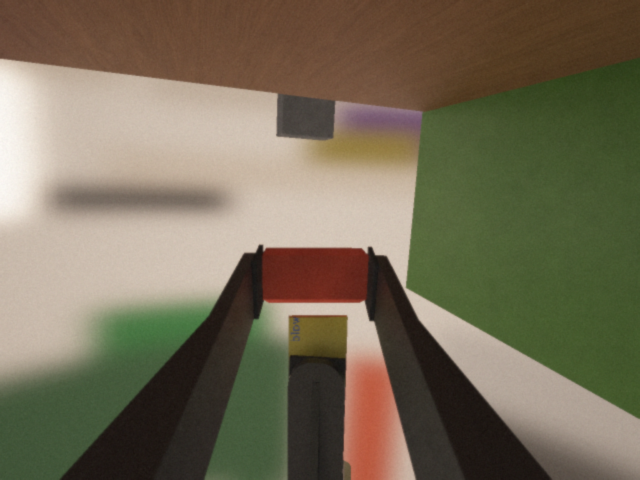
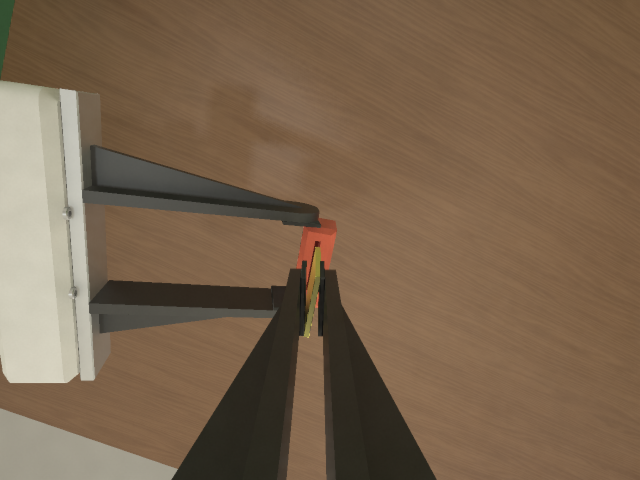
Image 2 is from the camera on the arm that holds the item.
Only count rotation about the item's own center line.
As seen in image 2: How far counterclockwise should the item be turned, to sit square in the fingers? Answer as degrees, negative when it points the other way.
9
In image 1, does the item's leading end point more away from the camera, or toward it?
toward
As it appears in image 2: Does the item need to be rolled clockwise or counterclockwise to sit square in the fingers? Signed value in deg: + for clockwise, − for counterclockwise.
-9
